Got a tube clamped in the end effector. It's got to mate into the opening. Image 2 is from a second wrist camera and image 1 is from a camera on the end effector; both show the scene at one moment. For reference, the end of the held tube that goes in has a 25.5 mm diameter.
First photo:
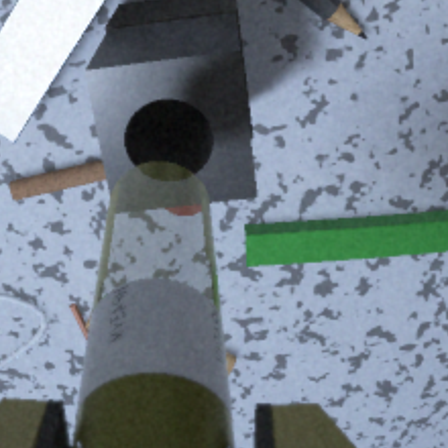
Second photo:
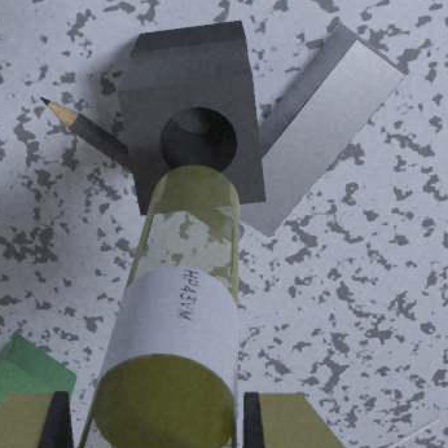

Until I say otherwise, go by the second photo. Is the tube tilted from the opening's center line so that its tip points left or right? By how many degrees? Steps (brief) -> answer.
Tip at [195, 203]
50 mm back along its center line: [179, 308]
If it were straight, that would be at [192, 308]
The difference has a component of 12.1 px left
At about 4.59 px/mm, that's 12.1 / 4.59 = 2.6 mm
Its back end leans asin(2.6 / 50) = 3° that way, so its tip points right
Answer: 3° right

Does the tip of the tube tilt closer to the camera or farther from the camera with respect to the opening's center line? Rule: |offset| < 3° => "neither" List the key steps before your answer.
Tip at [195, 203]
50 mm back along its center line: [179, 308]
If it were straight, that would be at [192, 308]
The difference has a component of 0.7 px farther from the camera
At about 3.83 px/mm, that's 0.7 / 3.83 = 0.2 mm
Its back end leans asin(0.2 / 50) = 0° that way
Answer: neither

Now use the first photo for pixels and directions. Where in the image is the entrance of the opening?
[168, 141]

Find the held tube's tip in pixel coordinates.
[159, 205]

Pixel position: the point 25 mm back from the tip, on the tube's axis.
[158, 257]

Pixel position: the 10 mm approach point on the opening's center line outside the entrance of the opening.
[166, 154]

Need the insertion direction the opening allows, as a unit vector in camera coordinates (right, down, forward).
[0.01, -0.36, 0.93]

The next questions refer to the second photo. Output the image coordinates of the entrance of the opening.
[198, 144]

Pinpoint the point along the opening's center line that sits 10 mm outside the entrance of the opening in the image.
[198, 154]

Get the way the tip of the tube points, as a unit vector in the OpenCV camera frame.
[0.06, -0.36, 0.93]

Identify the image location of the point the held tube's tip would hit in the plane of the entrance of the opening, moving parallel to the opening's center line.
[197, 146]

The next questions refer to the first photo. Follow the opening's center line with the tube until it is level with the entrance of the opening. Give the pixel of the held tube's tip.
[169, 138]

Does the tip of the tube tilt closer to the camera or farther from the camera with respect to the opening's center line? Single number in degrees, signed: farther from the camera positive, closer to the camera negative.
1

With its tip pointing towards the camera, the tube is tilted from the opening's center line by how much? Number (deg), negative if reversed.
-1
